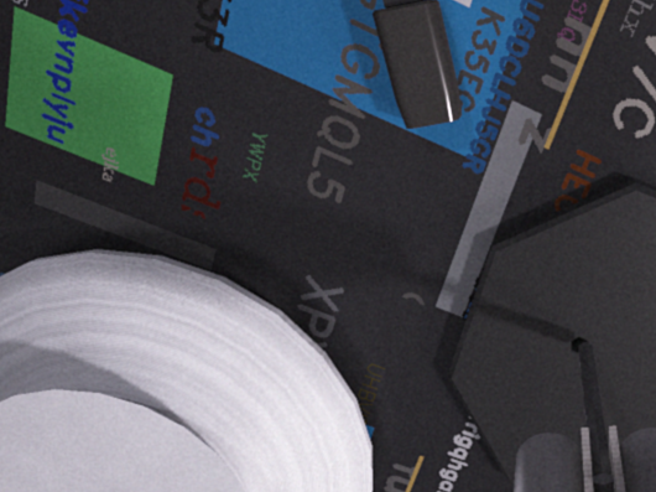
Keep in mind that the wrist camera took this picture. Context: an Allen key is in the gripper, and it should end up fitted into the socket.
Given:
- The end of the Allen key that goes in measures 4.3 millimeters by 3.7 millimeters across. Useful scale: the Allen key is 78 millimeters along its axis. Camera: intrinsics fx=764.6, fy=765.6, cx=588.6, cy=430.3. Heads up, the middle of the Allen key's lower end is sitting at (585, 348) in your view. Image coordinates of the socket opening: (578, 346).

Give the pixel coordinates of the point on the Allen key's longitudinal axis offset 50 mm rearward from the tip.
(595, 428)
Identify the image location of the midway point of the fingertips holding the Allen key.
(599, 458)
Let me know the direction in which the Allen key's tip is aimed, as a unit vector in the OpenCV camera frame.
[-0.05, -0.43, 0.90]
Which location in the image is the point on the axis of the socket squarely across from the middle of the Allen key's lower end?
(579, 354)
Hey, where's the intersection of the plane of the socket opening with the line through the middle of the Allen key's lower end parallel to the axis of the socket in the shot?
(584, 340)
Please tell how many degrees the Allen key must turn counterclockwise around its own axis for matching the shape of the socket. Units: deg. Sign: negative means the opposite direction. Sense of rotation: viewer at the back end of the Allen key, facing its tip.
-2
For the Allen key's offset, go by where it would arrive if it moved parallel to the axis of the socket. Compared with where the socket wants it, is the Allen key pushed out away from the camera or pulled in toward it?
Pulled in
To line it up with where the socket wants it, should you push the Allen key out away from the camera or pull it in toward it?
Push out
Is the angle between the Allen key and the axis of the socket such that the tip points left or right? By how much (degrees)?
Left, 1 deg
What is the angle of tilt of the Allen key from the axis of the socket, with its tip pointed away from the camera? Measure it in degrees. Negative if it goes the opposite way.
5
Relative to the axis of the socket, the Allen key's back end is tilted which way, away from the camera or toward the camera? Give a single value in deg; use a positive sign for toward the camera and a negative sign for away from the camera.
5
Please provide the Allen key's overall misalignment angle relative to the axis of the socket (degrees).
5 deg
